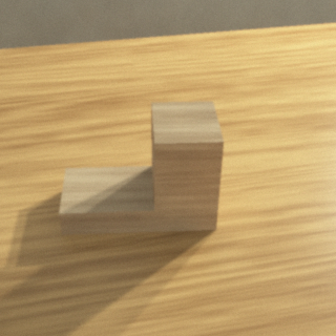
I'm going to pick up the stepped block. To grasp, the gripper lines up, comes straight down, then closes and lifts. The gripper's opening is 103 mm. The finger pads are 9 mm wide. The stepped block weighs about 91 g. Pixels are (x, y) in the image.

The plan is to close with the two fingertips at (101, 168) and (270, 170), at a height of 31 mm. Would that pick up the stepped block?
Yes.
